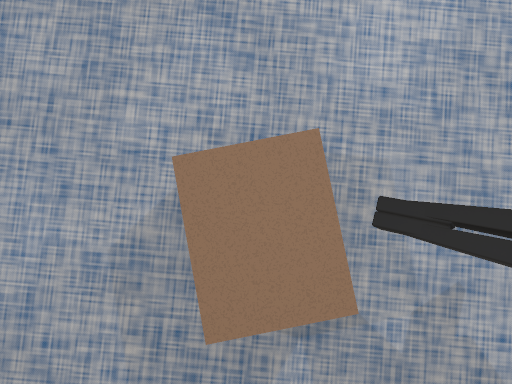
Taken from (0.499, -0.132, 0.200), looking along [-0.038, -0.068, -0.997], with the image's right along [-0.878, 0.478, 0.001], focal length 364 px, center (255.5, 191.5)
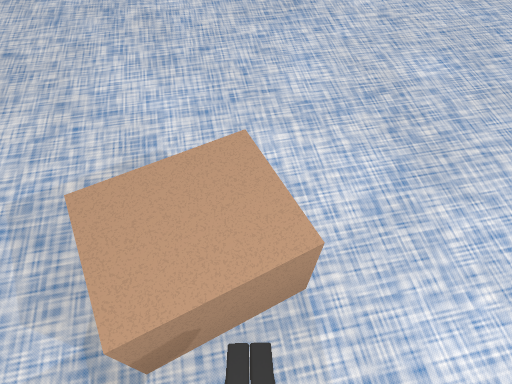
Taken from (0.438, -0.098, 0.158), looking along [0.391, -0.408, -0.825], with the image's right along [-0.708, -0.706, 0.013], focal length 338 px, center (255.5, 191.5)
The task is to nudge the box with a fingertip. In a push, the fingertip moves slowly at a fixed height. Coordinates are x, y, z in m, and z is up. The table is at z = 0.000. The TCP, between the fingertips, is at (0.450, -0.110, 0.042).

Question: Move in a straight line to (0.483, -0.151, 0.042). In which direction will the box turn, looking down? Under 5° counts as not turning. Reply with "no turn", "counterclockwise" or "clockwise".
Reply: counterclockwise
